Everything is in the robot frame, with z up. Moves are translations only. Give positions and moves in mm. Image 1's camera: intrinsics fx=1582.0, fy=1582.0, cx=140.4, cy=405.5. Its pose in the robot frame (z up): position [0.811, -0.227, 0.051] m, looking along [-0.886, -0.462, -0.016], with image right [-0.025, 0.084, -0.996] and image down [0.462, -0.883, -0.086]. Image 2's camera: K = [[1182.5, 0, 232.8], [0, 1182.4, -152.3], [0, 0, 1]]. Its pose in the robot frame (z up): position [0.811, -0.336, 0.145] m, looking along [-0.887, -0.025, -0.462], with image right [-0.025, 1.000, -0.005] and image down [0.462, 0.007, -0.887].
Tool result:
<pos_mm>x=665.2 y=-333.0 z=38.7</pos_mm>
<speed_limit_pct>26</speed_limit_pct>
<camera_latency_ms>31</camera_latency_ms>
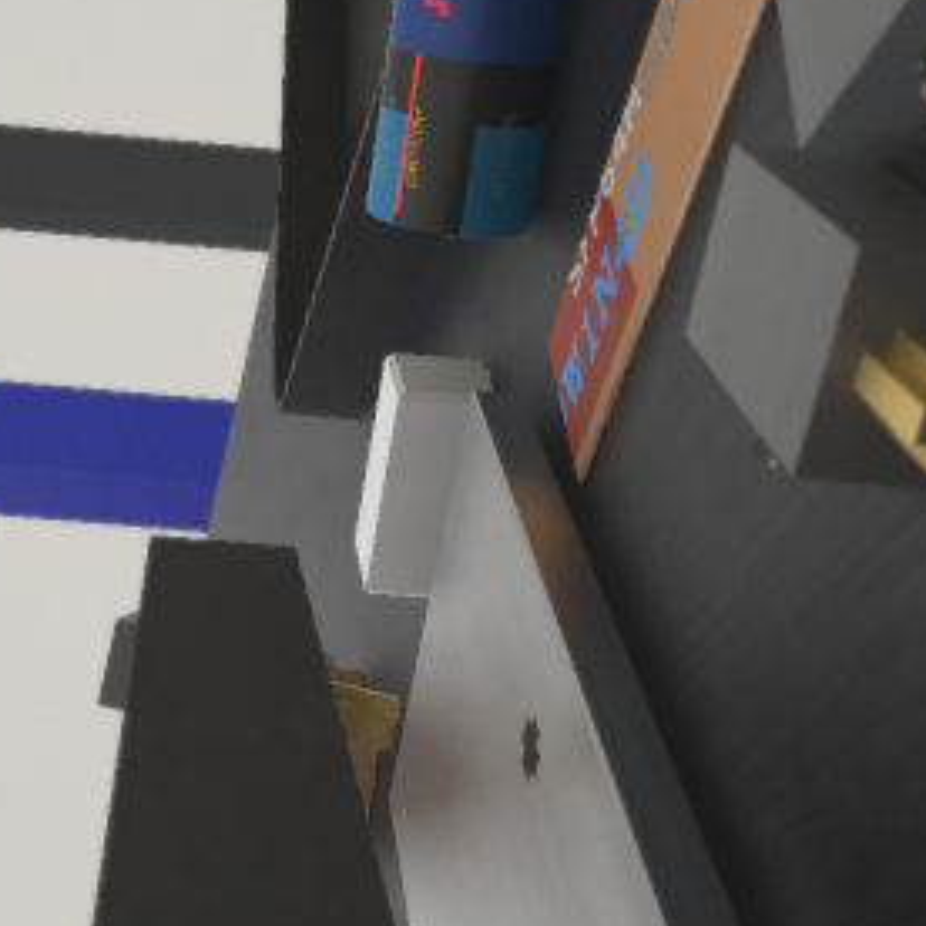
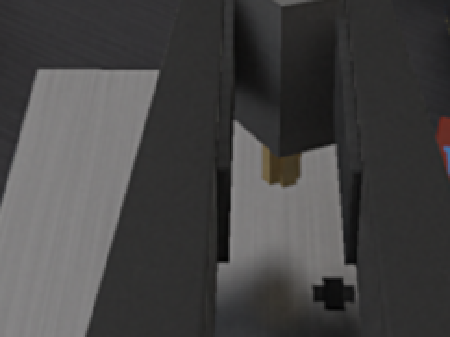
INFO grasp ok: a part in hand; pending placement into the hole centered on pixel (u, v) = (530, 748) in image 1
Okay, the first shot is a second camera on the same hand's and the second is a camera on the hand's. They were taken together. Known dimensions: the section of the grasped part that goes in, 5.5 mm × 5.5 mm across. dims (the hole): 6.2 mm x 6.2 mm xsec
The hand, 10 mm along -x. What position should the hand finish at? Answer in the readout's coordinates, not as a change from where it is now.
x=655.2 y=-333.0 z=38.7
